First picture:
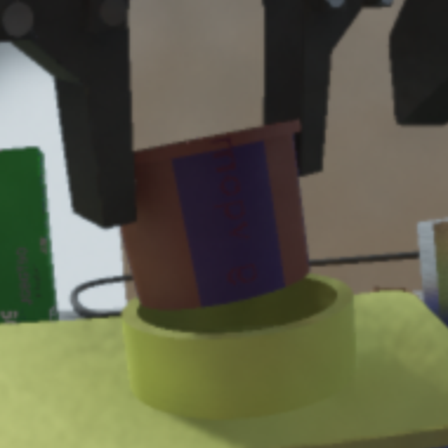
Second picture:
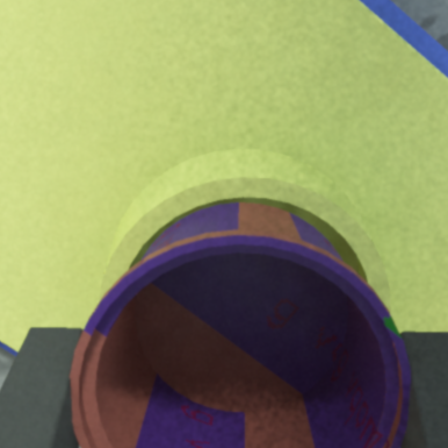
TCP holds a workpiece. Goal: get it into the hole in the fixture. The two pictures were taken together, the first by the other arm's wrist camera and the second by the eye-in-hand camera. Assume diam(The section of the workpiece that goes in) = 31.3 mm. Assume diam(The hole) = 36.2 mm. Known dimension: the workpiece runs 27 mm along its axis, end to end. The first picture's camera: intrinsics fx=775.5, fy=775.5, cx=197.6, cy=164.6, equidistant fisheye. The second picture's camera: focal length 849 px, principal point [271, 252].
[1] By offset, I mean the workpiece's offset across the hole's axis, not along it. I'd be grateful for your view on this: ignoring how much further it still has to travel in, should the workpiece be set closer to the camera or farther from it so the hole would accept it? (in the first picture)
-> closer
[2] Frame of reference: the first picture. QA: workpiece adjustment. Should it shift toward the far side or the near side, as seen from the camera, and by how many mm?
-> Near side, 1 mm
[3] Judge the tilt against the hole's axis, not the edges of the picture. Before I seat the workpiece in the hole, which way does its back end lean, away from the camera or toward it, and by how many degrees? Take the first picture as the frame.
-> Away from the camera, by 3 degrees.
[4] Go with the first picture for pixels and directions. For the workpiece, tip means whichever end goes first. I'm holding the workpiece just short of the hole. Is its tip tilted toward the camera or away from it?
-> Toward the camera.
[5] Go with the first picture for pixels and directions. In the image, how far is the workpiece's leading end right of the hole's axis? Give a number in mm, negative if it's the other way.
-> -2
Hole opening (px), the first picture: [236, 300]
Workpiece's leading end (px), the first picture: [224, 284]
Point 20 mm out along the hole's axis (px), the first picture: [226, 191]
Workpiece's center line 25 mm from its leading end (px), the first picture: [198, 148]
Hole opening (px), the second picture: [246, 317]
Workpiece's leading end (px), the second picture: [242, 312]
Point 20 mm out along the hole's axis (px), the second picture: [253, 392]
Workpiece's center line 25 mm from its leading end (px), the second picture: [241, 393]
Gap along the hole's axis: 3 mm
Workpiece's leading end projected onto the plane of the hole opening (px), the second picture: [241, 303]
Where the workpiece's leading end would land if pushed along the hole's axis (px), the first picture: [226, 299]
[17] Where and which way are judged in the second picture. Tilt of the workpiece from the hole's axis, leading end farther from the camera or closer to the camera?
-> Farther
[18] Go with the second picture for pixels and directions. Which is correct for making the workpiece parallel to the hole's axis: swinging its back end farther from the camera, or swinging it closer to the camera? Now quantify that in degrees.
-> Farther, 6°
